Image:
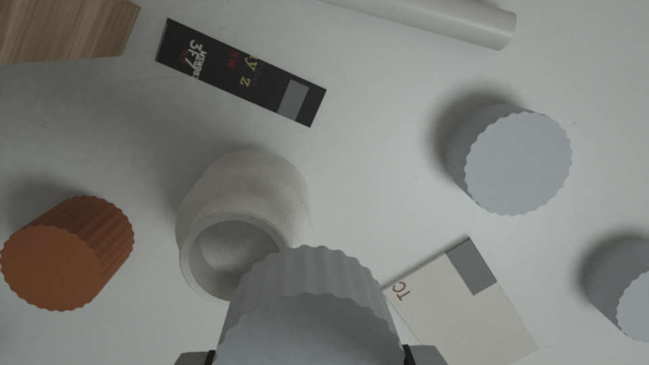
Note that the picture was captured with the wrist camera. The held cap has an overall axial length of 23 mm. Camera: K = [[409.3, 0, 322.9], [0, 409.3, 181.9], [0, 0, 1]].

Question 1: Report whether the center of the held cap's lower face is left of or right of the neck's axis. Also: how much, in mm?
right, 24.1 mm
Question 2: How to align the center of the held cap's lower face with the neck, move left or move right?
left
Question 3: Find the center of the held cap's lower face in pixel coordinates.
(308, 316)
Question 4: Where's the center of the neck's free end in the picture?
(235, 262)
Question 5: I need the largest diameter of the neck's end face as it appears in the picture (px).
109 px
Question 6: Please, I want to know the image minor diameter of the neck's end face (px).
95 px
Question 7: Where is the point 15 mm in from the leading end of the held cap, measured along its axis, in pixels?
(309, 353)
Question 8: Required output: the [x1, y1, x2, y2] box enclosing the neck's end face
[180, 212, 289, 308]
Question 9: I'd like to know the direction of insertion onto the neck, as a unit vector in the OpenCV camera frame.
[-0.04, -0.32, 0.95]
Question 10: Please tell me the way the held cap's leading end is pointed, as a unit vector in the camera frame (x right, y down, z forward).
[-0.05, -0.28, 0.96]
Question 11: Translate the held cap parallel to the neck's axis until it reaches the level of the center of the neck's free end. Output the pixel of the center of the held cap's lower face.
(307, 263)
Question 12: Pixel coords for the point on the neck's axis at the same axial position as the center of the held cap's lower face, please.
(218, 315)
